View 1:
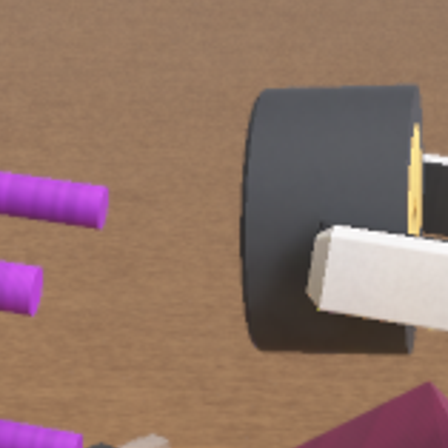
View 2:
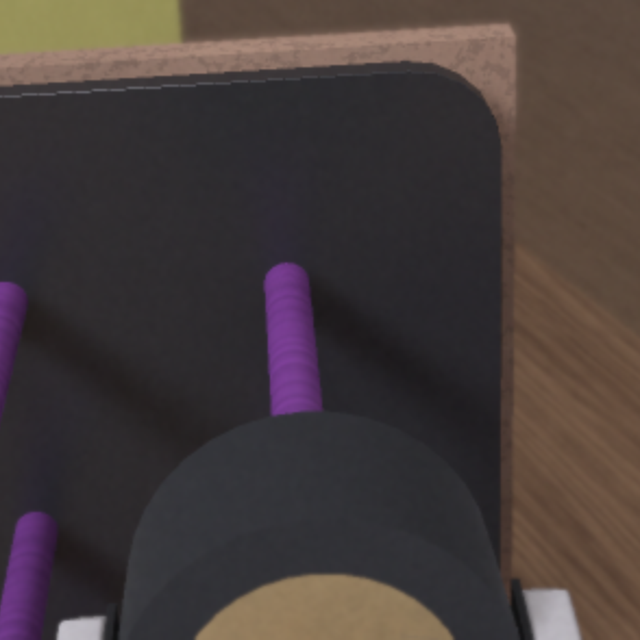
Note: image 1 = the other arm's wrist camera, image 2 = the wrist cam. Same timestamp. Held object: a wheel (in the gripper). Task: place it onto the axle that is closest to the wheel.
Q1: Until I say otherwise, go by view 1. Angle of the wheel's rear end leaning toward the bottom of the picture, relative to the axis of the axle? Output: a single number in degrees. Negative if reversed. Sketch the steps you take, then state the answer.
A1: Leading end at [259, 221]
20 mm back along its center line: [409, 220]
If it were straight, that would be at [407, 242]
The difference has a component of 21.8 px toward the top of the picture
At about 7.47 px/mm, that's 21.8 / 7.47 = 2.9 mm
Its rear end leans asin(2.9 / 20) = 8° that way, so its leading end points toward the bottom of the picture
So: -8

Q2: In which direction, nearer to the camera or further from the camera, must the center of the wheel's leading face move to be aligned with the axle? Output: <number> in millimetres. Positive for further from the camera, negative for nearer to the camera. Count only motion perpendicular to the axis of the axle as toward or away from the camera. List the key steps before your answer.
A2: View 1: leading end at [259, 221], axle at [103, 208]
View 2: leading end at [310, 574], axle at [300, 451]
Let g be the gap along the axis, d the offset away from view 1's camera, and s the offset downward in view 1
s ≈ -1.4 mm
In view 1 it looks 21.5 mm out along the axis: 0.98 g + 0.18 d = 21.5
In view 2 it looks 0.0 mm across the axis (right is positive): 0.95 d - 0.31 s = 0.0
Solving: g = 22.0 mm, d = -0.5 mm
So: +0.5

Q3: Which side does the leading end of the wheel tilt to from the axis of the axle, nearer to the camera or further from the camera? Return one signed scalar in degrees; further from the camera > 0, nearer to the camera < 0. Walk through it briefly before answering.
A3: If it were straight, the wheel would be seen about 84° from end-on
It's seen about 82° from end-on
Its rear end leans 84 - 82 = 2° nearer to the camera, so its leading end points further from the camera
So: +2

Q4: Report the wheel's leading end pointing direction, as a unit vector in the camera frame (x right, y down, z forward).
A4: [-0.94, -0.03, 0.34]

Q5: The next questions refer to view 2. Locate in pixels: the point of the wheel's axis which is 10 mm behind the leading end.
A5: [315, 635]

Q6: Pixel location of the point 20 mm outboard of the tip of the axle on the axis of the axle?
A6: [310, 573]

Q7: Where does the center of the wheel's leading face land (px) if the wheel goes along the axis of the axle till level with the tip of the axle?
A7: [299, 440]

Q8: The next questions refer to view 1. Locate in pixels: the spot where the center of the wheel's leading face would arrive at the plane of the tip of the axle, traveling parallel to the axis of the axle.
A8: [104, 198]
